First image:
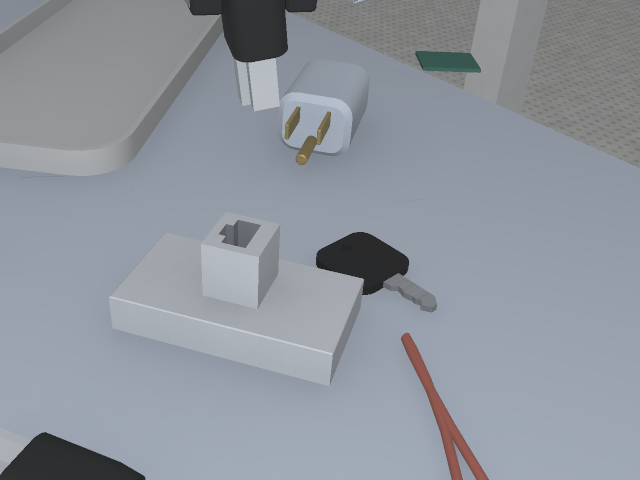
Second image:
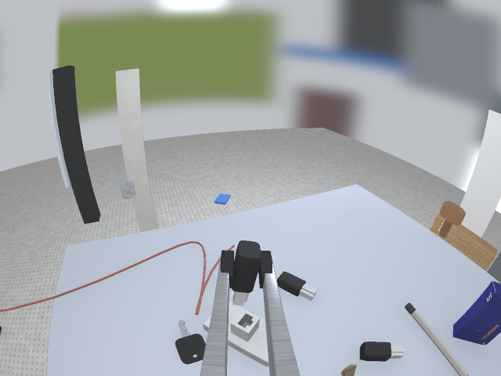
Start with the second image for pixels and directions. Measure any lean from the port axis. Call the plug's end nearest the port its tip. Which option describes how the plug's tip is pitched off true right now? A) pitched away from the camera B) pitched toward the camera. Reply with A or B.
B
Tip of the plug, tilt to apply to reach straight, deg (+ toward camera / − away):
-7.4°
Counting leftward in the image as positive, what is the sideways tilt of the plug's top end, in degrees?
-8.0°
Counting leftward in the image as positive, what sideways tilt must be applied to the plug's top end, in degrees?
8.0°
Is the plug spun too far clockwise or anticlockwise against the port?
anticlockwise
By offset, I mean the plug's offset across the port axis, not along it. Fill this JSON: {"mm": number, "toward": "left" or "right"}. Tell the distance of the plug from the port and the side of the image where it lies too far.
{"mm": 5.7, "toward": "left"}
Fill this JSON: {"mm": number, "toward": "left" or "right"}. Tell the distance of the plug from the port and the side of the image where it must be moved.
{"mm": 5.7, "toward": "right"}
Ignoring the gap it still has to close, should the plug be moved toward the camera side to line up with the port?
No
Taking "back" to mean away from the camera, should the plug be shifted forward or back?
back
